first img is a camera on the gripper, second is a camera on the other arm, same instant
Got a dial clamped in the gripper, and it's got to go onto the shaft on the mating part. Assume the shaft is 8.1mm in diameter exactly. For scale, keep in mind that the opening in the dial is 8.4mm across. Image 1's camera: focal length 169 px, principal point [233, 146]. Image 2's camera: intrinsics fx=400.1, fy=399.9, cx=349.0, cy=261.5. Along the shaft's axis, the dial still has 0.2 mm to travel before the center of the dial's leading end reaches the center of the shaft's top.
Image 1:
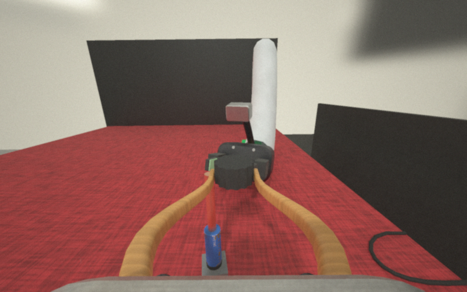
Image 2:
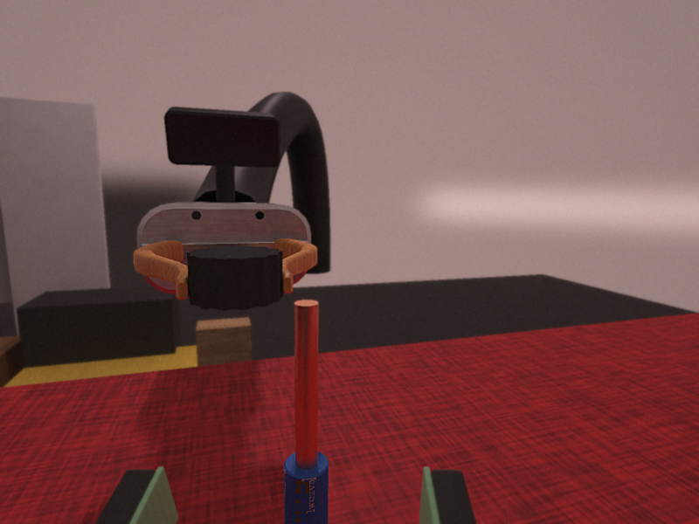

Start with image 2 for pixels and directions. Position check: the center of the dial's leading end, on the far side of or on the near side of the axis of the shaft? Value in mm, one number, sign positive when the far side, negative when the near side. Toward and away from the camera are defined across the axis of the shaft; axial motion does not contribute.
+9.0
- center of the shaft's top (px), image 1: [208, 173]
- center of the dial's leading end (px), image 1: [234, 179]
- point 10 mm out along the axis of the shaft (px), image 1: [208, 163]
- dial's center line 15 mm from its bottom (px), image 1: [233, 162]
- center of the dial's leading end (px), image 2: [237, 297]
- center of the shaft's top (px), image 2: [306, 302]
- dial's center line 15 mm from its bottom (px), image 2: [236, 255]
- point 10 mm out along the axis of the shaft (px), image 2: [306, 273]
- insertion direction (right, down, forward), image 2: [-0.02, 0.99, 0.16]
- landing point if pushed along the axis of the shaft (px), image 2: [237, 298]
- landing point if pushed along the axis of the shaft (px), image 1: [234, 180]
